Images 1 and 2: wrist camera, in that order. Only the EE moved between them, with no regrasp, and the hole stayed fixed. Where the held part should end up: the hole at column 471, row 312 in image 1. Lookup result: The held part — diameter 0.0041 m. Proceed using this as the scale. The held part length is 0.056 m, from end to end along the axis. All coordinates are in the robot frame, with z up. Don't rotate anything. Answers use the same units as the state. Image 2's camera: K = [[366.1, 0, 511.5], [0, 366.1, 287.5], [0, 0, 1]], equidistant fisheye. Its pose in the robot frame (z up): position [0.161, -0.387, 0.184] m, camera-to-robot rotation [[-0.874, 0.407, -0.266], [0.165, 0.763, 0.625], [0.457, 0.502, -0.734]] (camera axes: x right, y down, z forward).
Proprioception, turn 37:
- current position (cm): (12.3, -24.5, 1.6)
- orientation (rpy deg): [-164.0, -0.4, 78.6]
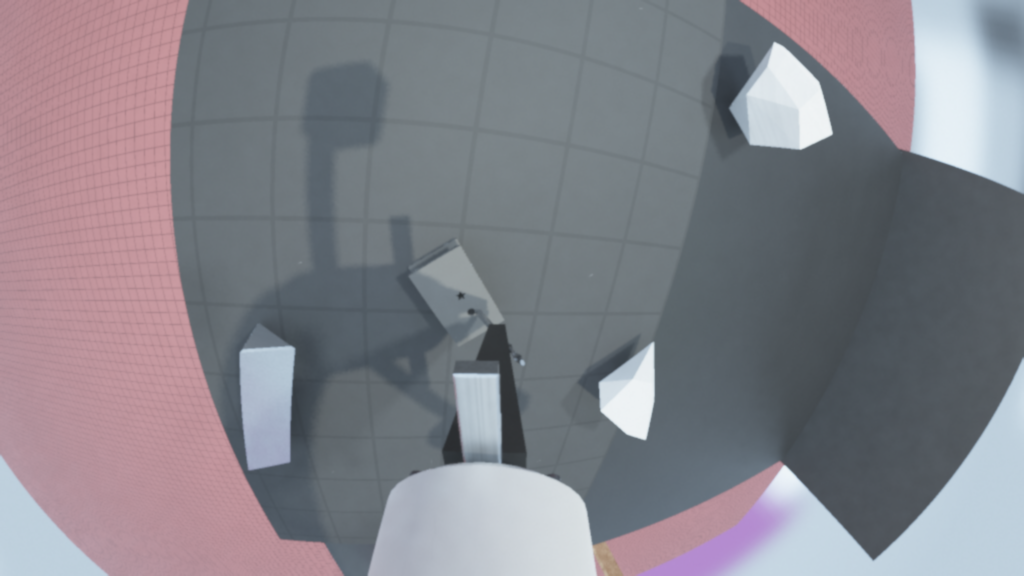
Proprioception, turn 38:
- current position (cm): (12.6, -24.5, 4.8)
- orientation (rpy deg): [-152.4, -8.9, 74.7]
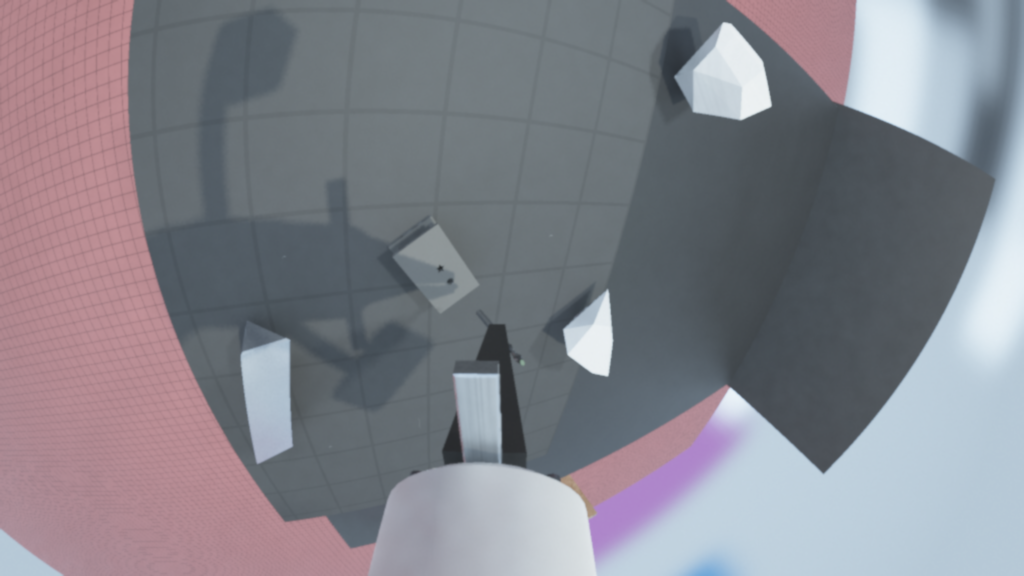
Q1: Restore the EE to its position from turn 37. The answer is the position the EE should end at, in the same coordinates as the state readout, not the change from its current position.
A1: (12.3, -24.5, 1.6)

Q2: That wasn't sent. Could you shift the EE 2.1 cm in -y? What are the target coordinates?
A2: (12.6, -26.6, 4.8)
